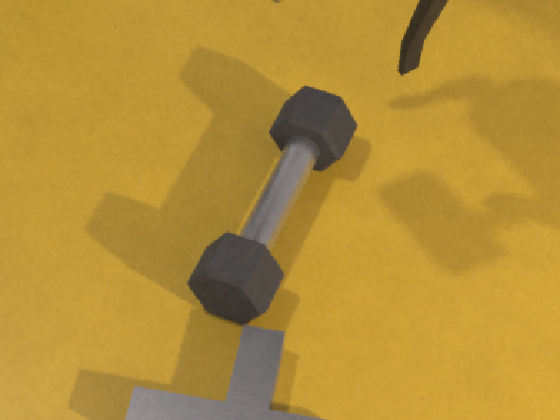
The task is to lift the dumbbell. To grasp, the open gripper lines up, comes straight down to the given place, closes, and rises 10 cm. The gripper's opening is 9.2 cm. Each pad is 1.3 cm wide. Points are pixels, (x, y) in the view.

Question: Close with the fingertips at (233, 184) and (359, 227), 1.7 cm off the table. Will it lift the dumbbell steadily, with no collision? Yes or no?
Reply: Yes
